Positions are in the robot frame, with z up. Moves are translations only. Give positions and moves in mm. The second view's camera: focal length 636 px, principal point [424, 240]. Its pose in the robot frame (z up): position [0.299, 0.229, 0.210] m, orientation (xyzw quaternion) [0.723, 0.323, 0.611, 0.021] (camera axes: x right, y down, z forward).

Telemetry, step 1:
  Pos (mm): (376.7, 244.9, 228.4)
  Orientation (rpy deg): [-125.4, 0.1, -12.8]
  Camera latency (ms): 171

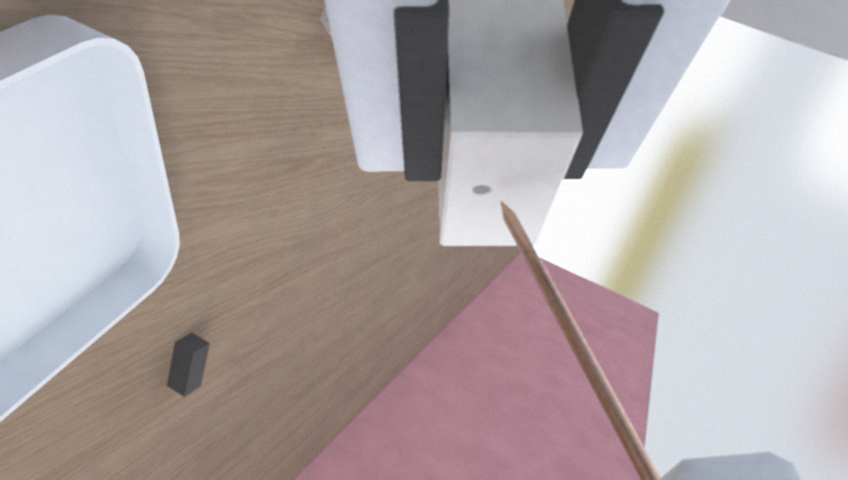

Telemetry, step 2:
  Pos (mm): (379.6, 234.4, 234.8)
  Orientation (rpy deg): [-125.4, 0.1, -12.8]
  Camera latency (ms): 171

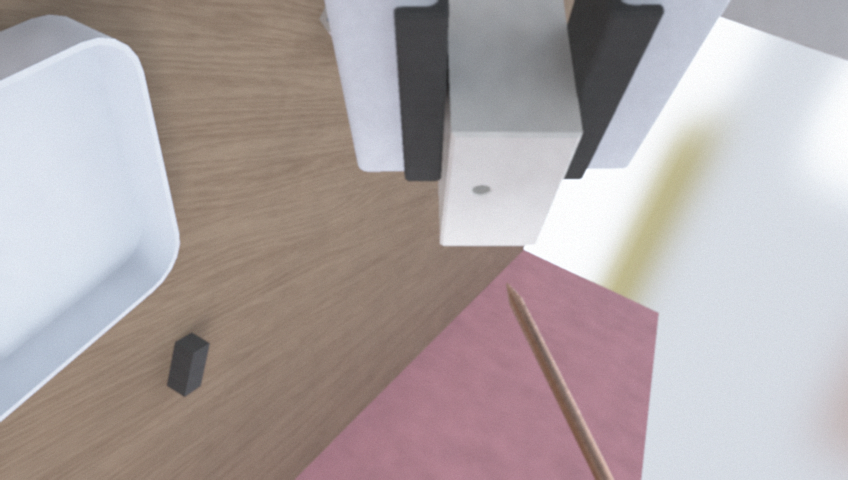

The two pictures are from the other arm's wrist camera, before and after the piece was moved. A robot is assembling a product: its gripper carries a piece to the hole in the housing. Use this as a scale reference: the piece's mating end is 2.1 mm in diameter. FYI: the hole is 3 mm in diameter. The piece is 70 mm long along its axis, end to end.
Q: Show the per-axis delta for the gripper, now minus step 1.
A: (2.9, -10.5, 6.4)
